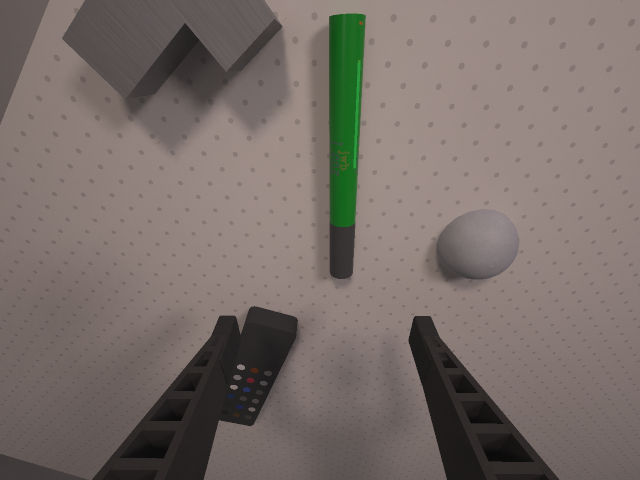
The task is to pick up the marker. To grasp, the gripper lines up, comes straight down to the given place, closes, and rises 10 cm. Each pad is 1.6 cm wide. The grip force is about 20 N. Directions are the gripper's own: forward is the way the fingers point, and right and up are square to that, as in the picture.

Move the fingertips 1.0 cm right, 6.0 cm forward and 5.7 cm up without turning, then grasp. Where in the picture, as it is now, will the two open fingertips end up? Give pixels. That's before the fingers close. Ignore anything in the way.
(268, 176) and (417, 175)

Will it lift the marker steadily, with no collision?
Yes.

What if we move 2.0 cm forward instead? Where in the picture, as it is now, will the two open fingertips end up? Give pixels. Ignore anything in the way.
(248, 299) and (400, 299)

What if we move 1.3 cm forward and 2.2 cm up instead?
(238, 277) and (410, 277)

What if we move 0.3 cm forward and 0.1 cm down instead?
(241, 324) and (408, 325)

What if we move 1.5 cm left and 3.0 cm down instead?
(221, 364) and (374, 365)

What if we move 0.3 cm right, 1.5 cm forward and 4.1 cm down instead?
(261, 353) and (398, 353)

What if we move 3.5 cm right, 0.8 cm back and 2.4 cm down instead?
(310, 372) and (475, 373)

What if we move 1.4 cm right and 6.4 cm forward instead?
(282, 254) and (406, 254)
